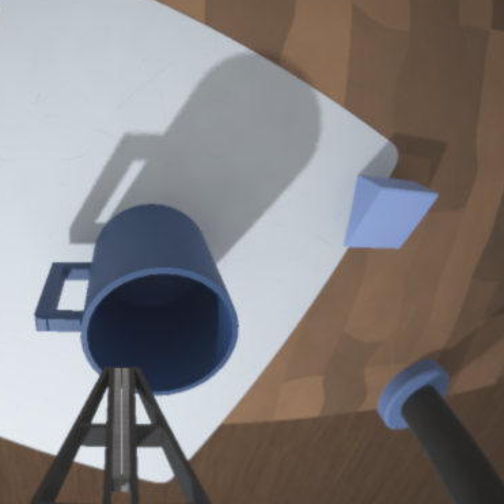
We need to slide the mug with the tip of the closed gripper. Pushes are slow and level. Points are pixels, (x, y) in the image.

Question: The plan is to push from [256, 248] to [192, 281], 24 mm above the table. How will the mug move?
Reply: It slides, and turns clockwise by about 20° (seen from above).
